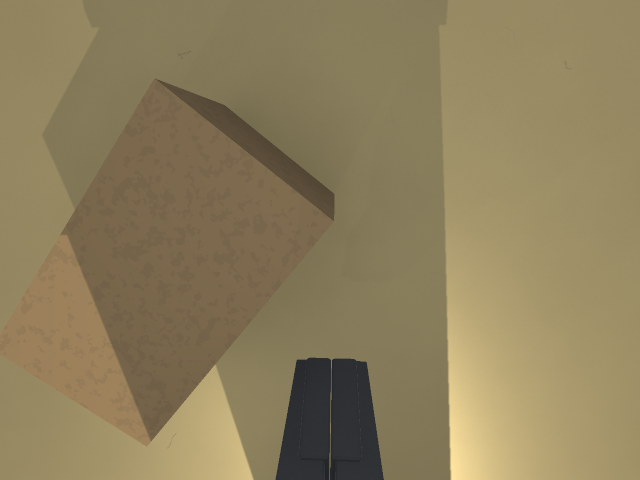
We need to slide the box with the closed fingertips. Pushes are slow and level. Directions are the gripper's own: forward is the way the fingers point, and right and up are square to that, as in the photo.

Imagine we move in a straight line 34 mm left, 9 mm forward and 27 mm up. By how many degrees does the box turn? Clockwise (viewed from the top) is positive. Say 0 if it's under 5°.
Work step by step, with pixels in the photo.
The push goes from (331, 373) to (219, 289).
In the photo, it goes mostly left.
The center of mass is at (189, 259). Projected to the push's height, it's at (181, 265).
The push's line passes through the center of mass.
Pushing left, through the center of mass, slides it with almost no turn.
Answer: 0

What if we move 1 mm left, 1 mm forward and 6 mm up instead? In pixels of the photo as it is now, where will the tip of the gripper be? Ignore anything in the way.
(326, 357)

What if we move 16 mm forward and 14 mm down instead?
(331, 359)

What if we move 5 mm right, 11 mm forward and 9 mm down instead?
(346, 363)
